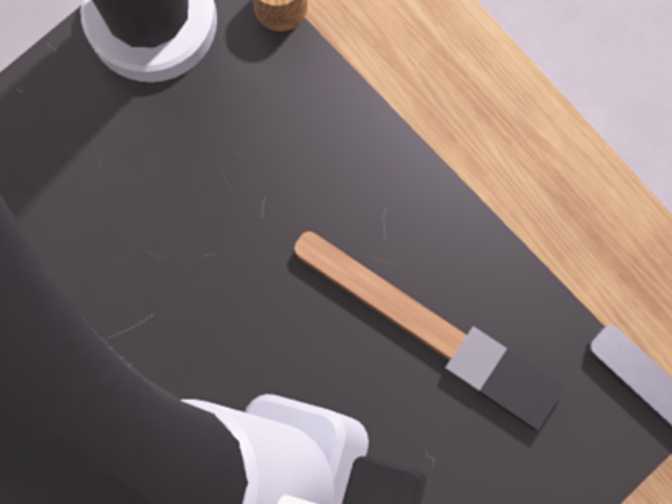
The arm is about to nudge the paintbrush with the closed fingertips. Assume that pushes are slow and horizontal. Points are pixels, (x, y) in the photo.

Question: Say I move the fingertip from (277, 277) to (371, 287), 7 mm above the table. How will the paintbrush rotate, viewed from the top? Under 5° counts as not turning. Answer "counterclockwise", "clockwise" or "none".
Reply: clockwise
